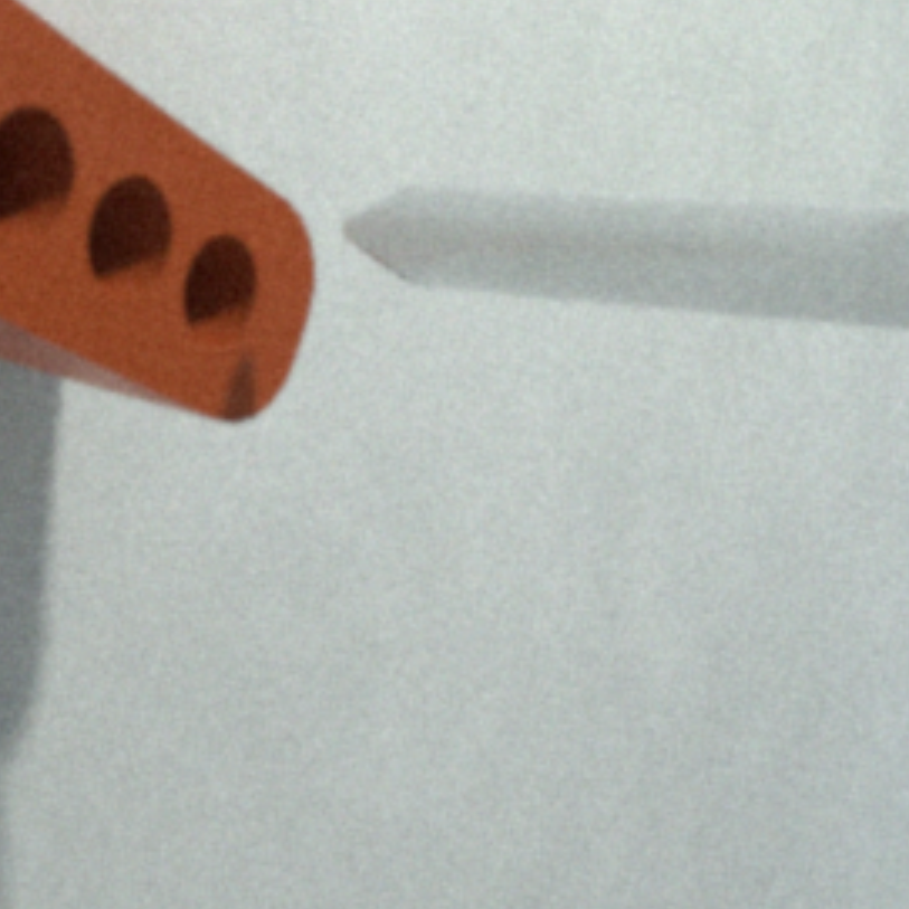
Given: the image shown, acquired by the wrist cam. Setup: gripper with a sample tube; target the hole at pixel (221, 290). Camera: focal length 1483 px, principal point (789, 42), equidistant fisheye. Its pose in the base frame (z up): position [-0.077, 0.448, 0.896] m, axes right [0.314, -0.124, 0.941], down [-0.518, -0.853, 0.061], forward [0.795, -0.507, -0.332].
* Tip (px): (350, 227)
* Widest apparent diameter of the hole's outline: 114 px
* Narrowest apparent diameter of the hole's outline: 72 px
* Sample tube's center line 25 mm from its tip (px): (541, 243)
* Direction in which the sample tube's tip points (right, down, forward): [-0.91, 0.01, 0.41]
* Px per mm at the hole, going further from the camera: 5.9
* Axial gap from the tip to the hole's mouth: 11.9 mm
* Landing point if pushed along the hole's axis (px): (265, 214)

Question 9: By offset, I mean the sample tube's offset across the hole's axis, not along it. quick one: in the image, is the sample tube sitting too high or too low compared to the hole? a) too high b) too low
a

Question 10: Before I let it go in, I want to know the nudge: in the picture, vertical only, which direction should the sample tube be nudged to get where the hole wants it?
Down

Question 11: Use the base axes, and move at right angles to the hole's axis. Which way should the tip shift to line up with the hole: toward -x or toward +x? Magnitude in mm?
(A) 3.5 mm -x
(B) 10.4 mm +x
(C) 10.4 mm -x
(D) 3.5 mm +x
C

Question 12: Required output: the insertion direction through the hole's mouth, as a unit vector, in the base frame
[0.00, 0.00, -1.00]

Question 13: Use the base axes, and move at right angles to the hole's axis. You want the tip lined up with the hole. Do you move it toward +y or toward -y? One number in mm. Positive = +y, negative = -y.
-2.6

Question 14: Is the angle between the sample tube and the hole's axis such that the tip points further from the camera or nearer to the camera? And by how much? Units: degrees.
Further, 6 deg

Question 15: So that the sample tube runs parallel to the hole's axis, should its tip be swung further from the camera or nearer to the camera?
Nearer

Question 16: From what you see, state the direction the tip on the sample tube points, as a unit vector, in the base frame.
[0.04, -0.10, -0.99]

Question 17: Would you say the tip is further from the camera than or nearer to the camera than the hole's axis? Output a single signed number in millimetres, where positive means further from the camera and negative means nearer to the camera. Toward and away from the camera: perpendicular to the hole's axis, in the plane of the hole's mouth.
5.6

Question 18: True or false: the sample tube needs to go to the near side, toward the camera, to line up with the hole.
True

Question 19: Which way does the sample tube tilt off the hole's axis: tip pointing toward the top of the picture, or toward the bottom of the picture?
Down
